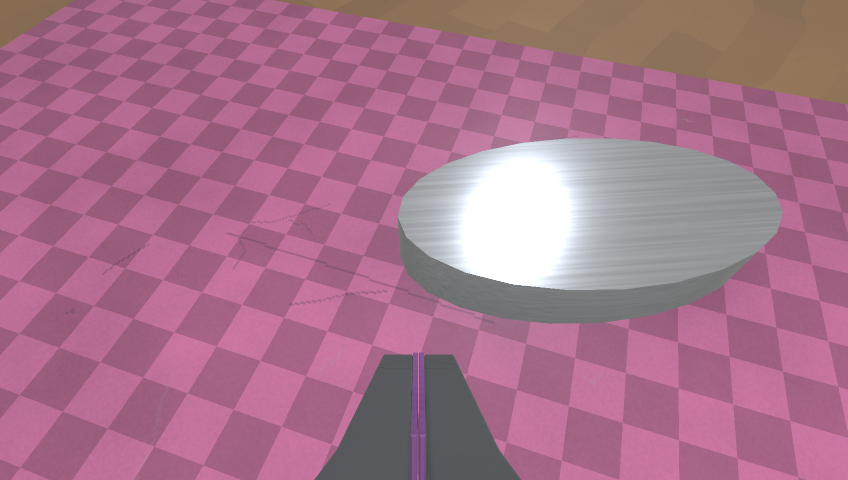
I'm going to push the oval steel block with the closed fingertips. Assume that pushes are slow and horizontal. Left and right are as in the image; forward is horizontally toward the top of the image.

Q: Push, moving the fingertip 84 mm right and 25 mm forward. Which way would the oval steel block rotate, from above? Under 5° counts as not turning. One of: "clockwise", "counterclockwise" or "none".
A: none

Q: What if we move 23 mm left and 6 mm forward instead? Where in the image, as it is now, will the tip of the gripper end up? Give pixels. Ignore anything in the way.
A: (312, 363)

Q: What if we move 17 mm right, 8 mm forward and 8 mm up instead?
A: (503, 341)

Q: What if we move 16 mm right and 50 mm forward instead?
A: (478, 210)
